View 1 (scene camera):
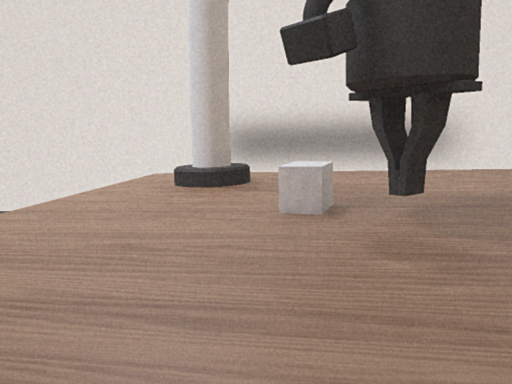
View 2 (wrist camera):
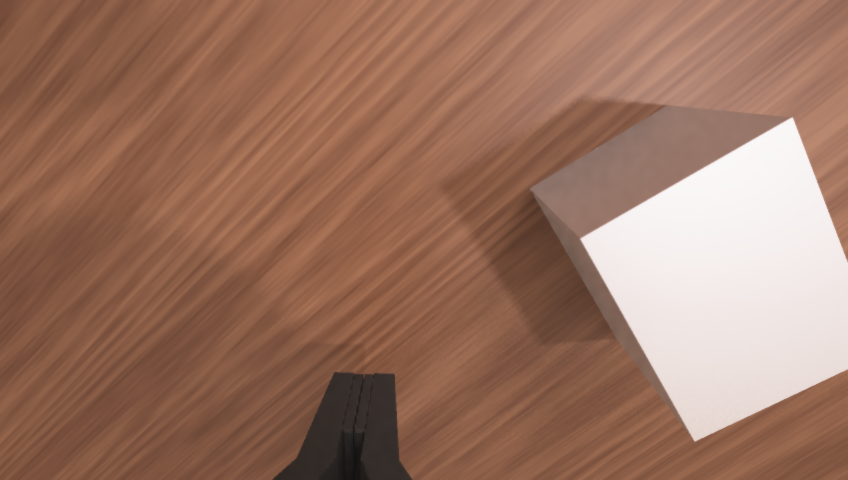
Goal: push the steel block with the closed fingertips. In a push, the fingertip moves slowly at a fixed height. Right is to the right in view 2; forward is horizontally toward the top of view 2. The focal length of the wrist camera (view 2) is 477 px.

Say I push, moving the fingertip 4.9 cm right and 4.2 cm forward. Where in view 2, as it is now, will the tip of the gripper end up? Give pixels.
(612, 231)

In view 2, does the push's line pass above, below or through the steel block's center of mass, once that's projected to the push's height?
Above it

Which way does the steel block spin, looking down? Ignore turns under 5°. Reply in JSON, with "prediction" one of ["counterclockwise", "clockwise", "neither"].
{"prediction": "clockwise"}

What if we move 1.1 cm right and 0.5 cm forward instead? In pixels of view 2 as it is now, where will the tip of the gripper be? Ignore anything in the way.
(417, 395)
